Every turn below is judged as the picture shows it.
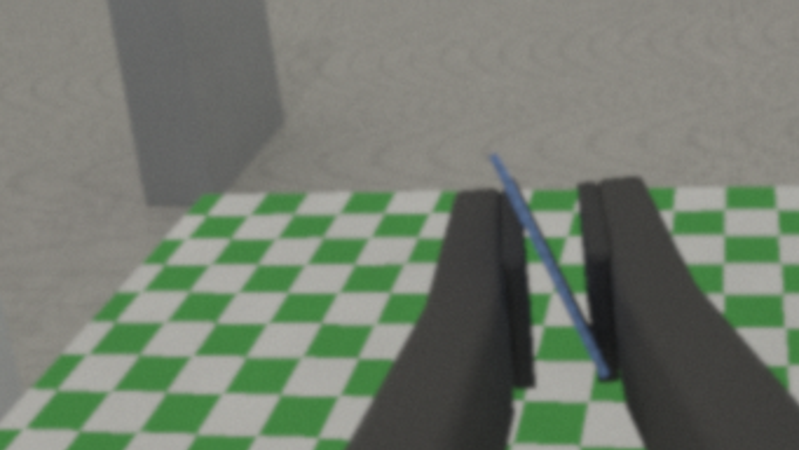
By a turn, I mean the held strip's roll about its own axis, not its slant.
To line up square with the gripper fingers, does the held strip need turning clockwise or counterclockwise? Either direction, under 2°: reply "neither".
clockwise
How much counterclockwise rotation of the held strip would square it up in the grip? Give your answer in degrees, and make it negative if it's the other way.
-23
